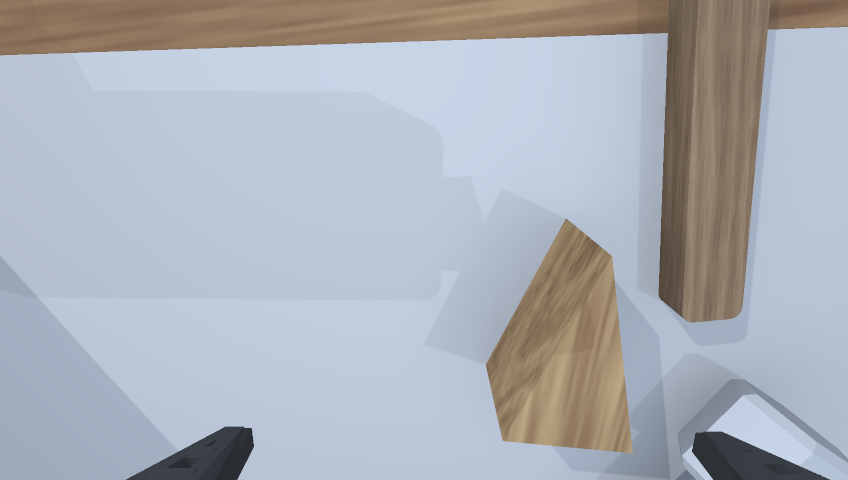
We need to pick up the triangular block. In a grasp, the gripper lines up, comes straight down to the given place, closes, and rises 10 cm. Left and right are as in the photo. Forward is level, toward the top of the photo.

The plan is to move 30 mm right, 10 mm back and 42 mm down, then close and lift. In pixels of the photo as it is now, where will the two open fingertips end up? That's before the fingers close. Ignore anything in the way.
(404, 368) and (711, 371)

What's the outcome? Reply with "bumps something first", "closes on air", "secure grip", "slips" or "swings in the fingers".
secure grip
